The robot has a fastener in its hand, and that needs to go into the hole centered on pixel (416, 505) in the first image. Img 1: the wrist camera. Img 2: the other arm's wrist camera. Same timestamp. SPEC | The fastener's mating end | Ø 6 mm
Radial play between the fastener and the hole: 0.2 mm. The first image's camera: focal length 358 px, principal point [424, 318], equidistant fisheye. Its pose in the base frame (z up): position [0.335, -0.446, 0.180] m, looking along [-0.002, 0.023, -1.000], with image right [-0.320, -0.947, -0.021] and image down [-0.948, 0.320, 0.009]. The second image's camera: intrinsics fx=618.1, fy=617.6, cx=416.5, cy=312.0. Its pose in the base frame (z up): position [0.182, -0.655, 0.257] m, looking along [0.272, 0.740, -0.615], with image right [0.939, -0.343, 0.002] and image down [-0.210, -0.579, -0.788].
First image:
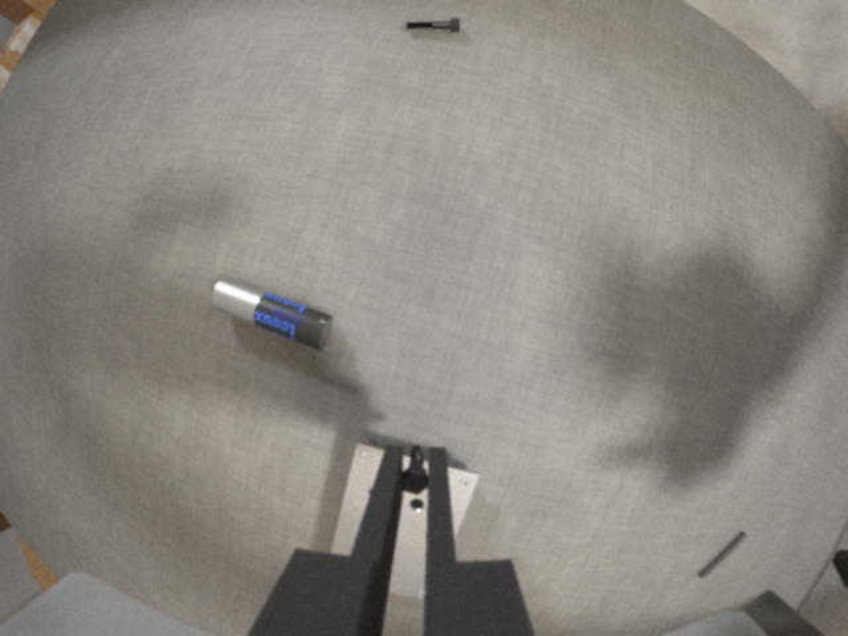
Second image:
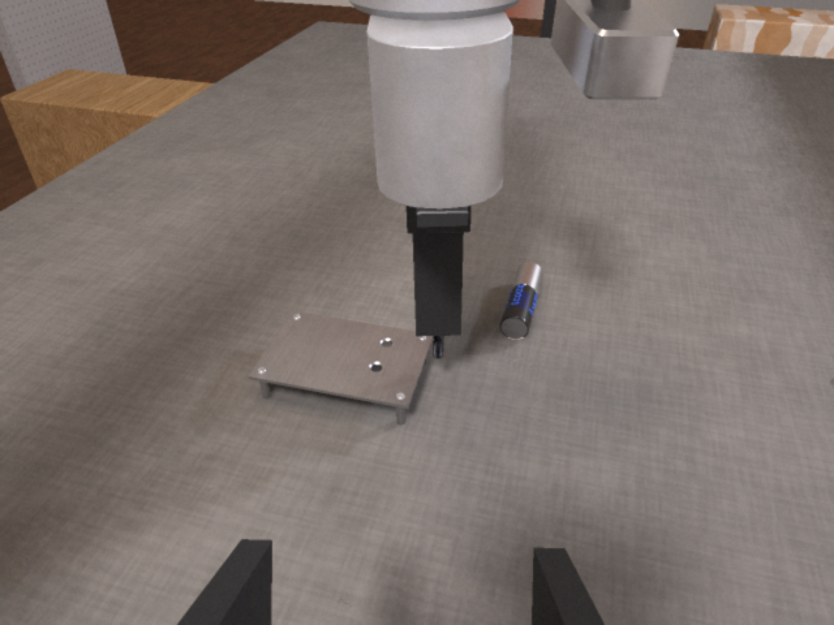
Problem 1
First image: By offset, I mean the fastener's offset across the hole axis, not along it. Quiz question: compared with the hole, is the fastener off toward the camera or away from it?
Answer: Toward it
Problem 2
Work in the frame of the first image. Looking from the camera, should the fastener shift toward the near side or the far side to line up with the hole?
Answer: Far side
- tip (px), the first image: [417, 450]
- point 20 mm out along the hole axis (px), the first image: [414, 526]
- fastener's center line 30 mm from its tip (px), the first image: [414, 479]
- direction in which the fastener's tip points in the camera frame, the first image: [0.02, -0.01, 1.00]
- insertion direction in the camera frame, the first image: [0.02, -0.01, 1.00]
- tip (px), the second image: [437, 355]
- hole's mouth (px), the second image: [376, 366]
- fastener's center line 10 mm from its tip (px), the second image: [438, 341]
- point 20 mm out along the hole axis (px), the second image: [375, 339]
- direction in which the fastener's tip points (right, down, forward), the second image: [0.00, 0.79, 0.62]
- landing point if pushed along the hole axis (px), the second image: [437, 367]
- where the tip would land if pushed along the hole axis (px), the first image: [418, 443]
